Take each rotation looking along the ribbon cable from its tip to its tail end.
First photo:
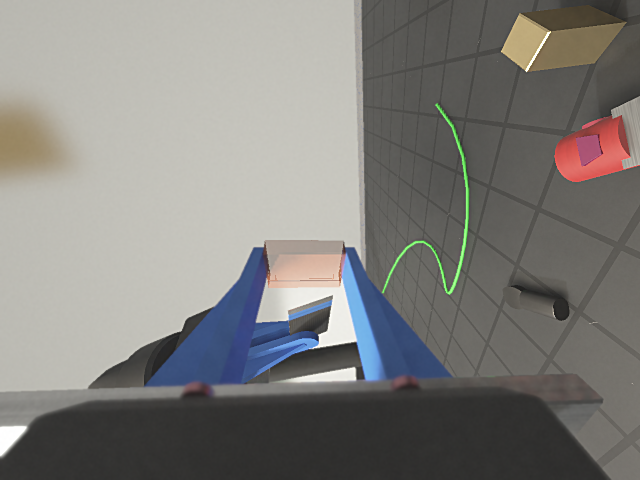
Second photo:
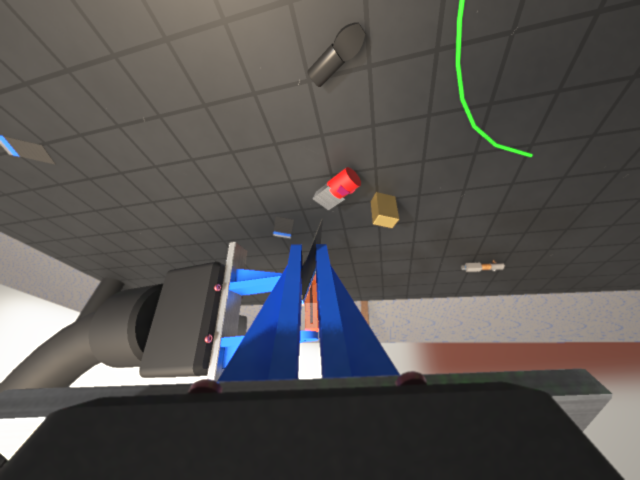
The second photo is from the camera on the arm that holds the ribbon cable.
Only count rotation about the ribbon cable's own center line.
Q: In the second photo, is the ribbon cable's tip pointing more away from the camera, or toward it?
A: away
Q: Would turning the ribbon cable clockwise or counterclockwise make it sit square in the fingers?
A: clockwise
